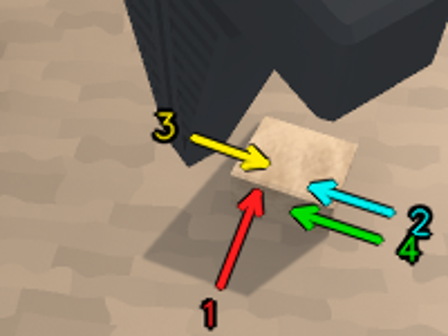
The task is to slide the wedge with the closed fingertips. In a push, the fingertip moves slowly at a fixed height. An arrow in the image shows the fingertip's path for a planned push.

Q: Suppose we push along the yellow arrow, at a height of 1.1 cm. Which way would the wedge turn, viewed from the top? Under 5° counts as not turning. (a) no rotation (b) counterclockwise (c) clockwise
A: a
